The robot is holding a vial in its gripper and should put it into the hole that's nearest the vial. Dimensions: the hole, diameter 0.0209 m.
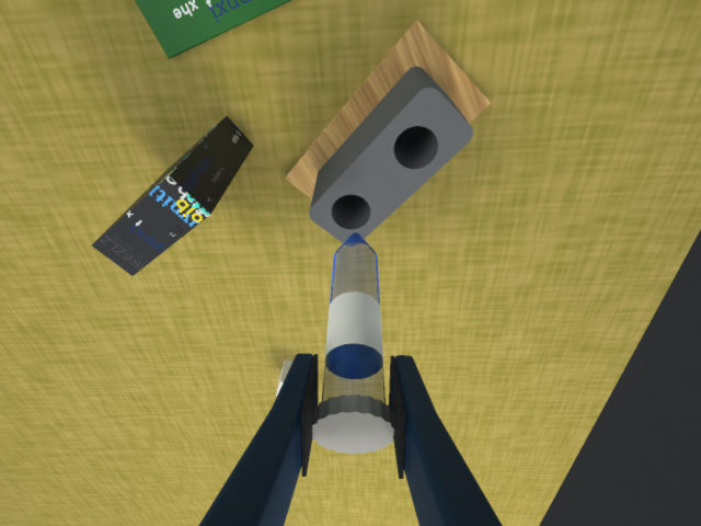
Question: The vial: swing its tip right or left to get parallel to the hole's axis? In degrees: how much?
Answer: 0°

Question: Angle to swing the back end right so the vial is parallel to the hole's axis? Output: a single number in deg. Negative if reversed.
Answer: 0

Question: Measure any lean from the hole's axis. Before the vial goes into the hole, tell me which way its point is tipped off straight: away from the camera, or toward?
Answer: Toward

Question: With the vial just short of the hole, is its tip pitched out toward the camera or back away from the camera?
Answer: Out toward the camera

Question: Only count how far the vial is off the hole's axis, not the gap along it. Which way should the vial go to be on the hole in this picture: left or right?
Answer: left

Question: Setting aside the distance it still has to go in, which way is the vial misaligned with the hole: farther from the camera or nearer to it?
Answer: Farther

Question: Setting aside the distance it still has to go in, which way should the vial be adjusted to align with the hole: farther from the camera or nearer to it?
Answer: Nearer

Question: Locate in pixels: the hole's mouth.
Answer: [351, 212]

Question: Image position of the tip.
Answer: [355, 236]

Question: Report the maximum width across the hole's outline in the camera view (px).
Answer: 39

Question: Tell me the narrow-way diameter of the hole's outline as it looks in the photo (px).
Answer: 35

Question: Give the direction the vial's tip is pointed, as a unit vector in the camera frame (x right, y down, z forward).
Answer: [0.03, -0.64, 0.77]

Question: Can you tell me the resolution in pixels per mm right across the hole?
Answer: 1.9

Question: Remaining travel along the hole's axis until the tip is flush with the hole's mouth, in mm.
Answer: 20 mm

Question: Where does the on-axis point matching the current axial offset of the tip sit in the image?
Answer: [350, 232]

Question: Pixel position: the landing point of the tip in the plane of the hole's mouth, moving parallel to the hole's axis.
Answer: [356, 217]

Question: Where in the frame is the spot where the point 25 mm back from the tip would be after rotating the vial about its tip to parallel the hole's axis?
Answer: [355, 267]
